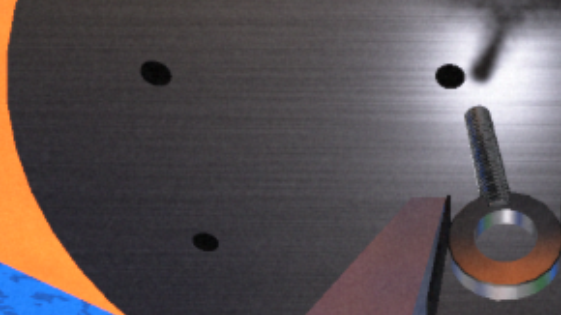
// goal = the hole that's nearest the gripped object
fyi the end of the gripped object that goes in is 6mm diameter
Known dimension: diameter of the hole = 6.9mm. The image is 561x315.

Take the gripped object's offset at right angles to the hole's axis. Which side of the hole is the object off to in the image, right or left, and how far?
Right, 7.0 mm
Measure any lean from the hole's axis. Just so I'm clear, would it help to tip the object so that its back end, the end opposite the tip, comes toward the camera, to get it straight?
Yes
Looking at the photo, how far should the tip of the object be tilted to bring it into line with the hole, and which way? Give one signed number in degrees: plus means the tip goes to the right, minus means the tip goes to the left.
12°
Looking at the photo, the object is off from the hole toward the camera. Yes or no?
No
